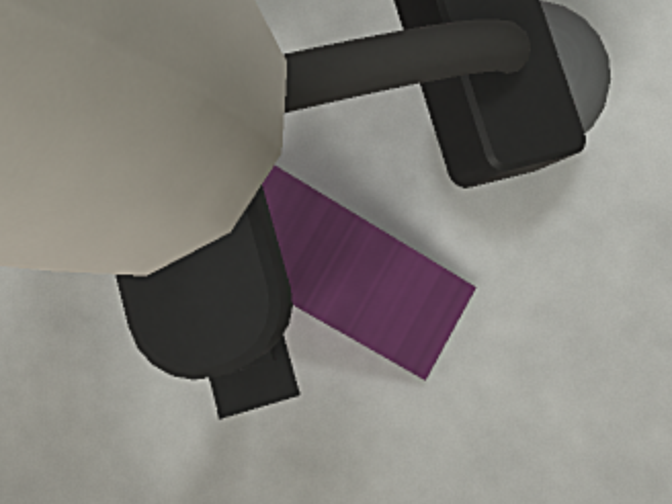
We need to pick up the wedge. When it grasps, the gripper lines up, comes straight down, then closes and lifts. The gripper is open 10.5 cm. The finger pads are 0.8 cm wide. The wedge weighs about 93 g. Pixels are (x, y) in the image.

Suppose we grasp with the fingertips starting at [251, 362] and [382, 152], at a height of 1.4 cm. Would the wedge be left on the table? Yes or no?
No
